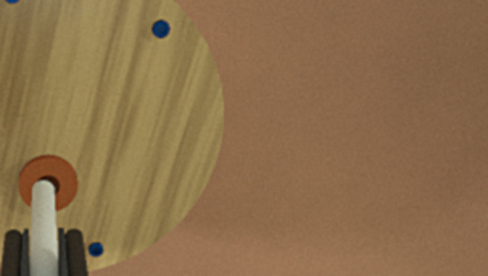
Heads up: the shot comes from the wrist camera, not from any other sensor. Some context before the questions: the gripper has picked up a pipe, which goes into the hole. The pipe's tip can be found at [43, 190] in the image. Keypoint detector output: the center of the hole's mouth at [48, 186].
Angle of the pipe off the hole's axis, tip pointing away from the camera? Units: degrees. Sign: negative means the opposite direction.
0

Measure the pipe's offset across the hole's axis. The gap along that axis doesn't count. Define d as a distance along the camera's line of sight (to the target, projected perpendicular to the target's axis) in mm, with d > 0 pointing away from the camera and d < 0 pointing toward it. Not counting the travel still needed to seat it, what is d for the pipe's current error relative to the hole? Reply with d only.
-4

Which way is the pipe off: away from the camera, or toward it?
toward

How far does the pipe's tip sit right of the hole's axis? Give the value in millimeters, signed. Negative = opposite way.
-1

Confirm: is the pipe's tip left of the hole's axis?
Yes
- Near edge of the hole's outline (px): [47, 175]
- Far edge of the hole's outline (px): [48, 196]
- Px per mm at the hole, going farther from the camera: 3.1
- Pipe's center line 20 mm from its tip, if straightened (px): [43, 226]
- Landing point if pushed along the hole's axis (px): [42, 175]
